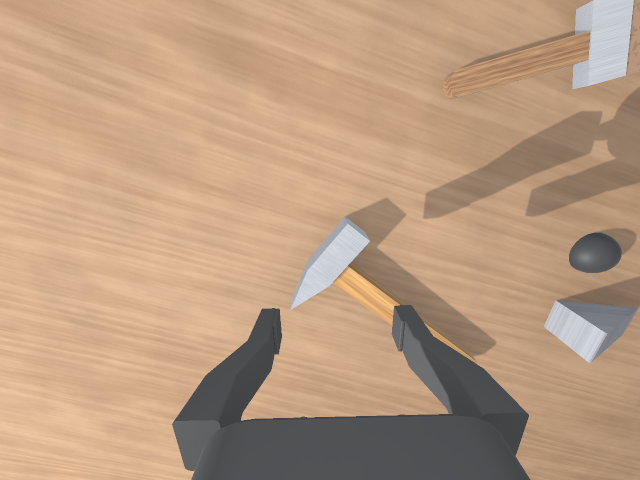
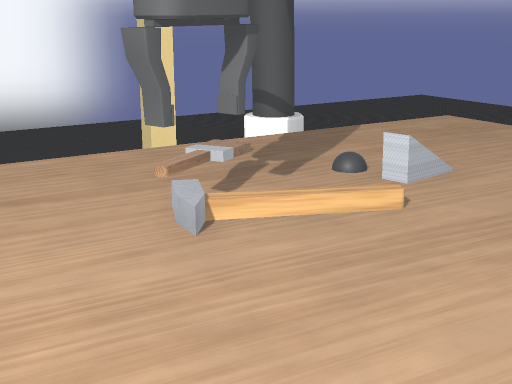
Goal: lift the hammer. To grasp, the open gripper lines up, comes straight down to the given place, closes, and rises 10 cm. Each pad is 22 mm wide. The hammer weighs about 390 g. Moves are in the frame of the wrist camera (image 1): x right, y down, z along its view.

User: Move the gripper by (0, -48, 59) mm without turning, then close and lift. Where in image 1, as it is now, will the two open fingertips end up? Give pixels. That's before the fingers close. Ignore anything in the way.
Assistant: (290, 246) and (374, 244)

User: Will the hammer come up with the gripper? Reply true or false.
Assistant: true
